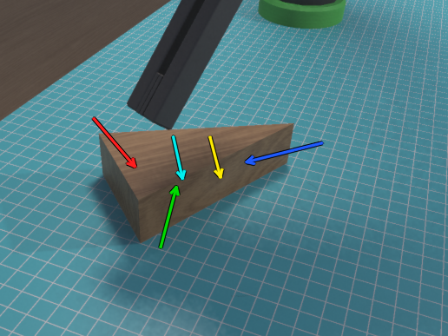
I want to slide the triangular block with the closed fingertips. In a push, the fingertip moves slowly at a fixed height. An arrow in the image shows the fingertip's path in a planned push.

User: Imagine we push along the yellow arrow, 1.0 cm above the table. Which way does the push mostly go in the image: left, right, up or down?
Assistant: down

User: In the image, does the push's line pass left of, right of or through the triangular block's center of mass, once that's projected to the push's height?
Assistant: Right of it

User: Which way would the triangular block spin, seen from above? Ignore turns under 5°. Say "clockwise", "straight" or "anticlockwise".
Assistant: clockwise
